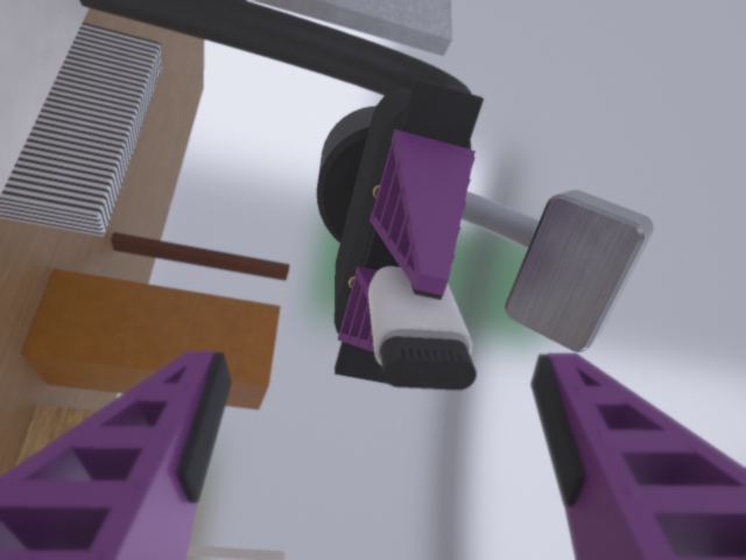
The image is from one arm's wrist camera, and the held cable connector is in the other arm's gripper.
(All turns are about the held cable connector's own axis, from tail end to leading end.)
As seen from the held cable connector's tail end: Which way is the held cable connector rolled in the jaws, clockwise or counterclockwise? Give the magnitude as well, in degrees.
Clockwise, 9°

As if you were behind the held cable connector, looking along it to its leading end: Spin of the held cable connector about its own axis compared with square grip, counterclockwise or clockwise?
Clockwise
